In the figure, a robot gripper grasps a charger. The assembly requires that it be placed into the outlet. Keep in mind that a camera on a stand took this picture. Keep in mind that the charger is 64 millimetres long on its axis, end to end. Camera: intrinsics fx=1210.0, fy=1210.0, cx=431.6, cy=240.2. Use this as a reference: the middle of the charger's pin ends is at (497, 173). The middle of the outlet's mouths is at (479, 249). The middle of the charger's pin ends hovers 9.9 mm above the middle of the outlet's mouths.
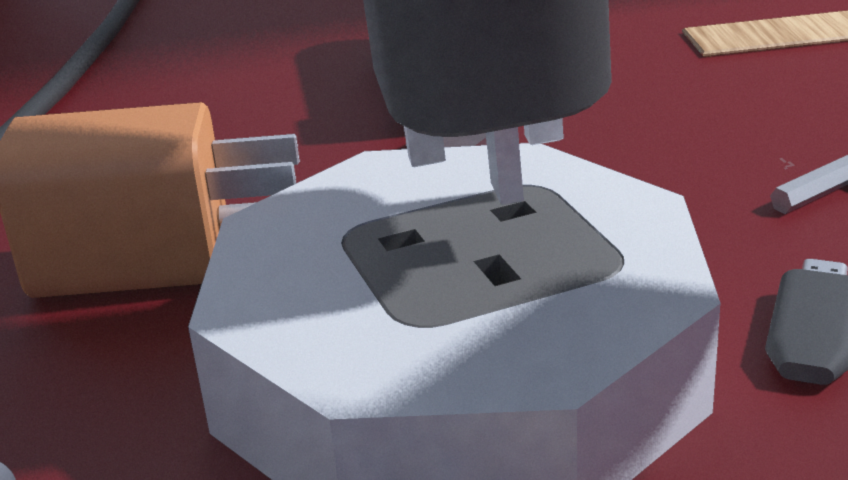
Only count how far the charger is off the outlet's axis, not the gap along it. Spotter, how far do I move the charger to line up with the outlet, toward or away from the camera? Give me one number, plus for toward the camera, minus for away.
+9.1 mm

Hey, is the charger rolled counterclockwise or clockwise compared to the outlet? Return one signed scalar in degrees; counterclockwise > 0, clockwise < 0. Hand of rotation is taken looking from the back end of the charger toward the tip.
-12

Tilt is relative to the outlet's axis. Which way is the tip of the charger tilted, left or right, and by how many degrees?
Right, 3 degrees

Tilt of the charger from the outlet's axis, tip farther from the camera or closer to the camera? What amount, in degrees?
1° farther

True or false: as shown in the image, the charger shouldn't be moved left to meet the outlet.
False

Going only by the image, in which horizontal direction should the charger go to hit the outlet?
Leftward
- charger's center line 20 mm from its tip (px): (487, 70)
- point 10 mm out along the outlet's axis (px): (476, 199)
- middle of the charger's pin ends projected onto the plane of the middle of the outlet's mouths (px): (499, 222)
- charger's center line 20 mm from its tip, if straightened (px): (493, 68)
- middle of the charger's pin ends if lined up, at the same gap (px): (476, 199)
